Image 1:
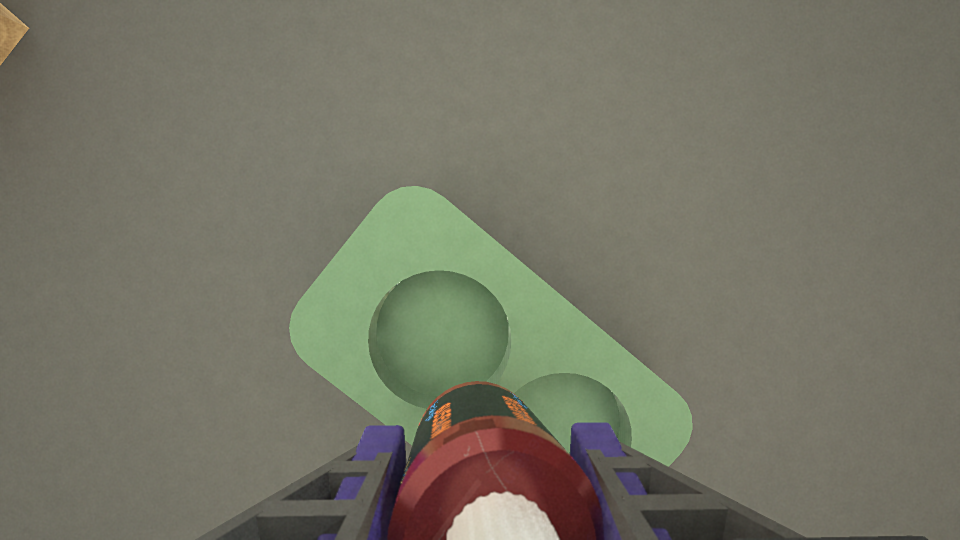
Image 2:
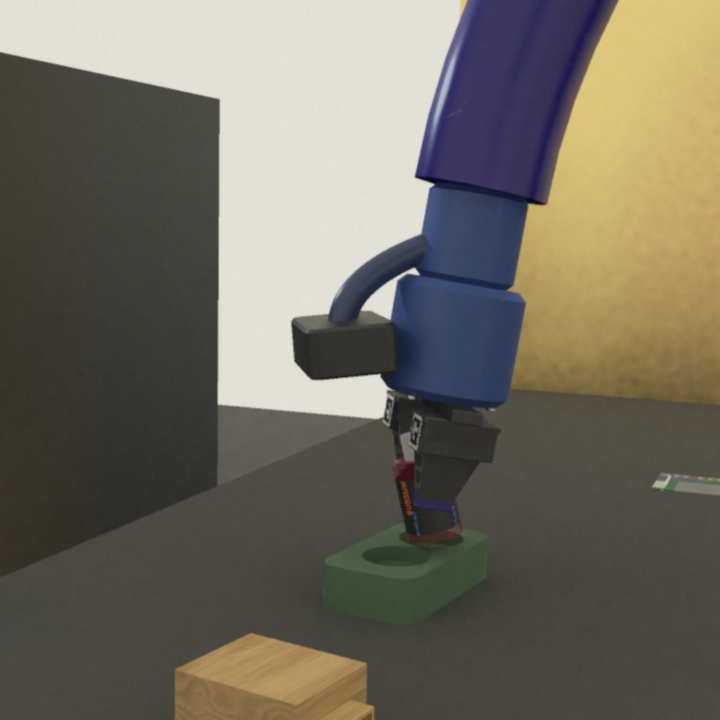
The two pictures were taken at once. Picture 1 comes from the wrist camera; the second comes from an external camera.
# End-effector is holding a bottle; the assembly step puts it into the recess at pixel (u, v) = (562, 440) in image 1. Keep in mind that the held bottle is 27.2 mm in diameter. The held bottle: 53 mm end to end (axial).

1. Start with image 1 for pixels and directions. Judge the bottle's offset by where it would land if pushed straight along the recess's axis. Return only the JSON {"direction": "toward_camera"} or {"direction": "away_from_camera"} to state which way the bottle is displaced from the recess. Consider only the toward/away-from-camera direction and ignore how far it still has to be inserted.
{"direction": "toward_camera"}
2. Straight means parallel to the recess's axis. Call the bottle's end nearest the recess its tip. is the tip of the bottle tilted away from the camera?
yes
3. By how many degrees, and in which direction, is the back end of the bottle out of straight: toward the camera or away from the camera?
12°, toward the camera
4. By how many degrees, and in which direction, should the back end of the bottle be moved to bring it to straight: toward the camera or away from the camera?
12°, away from the camera
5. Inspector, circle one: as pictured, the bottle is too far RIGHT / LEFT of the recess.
Left
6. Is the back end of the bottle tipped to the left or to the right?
right
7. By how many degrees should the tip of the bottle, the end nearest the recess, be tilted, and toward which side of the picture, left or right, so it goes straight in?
6° to the right
